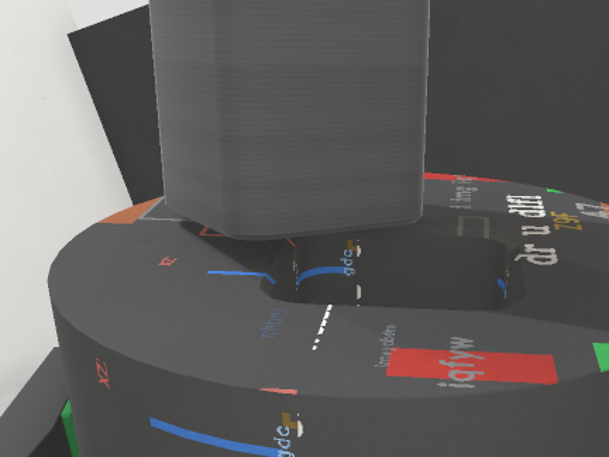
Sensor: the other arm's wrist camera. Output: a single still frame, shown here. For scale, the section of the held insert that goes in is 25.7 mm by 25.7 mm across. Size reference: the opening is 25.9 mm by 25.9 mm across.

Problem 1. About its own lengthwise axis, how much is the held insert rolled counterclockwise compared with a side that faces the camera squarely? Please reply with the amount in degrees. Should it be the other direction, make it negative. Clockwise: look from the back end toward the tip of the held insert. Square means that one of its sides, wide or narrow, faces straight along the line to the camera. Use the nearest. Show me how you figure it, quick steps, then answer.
Across its tip, its midline runs from (199, 223) to (374, 206)
Square to the camera, that would run from (192, 214) to (388, 214)
So it's rolled about 27° counterclockwise
So: +27
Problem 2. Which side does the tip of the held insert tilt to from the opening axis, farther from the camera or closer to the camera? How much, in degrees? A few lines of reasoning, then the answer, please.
If it were straight, the held insert would be seen about 74° from end-on
It's seen about 79° from end-on
Its back end leans 79 - 74 = 5° farther from the camera, so its tip points closer to the camera
So: 5° closer
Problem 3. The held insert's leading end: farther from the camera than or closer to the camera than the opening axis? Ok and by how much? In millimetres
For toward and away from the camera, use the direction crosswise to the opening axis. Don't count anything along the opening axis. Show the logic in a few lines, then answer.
Tip at (291, 214), opening at (397, 260)
Gap along the axis ≈ 1.7 mm
Pushed straight in, it lands at (292, 227)
Its miss has a component of 33.4 px farther from the camera
Scale that way ≈ 2.66 px/mm
Offset = 33.4 / 2.66 = 12.6 mm
So: 12.6 mm farther
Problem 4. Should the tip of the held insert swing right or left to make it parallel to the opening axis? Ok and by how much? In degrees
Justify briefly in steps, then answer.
Tip at (291, 214)
20 mm back along its center line: (287, 38)
If it were straight, that would be at (284, 39)
The difference has a component of 1.8 px right
At about 8.8 px/mm, that's 1.8 / 8.8 = 0.2 mm
Its back end leans asin(0.2 / 20) = 1° that way, so its tip points left
So: 1° right
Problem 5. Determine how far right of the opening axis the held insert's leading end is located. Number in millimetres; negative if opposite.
-12.5
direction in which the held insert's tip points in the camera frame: [-0.02, 0.91, 0.41]
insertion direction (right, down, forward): [-0.01, 0.87, 0.50]
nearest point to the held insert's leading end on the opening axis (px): (397, 246)
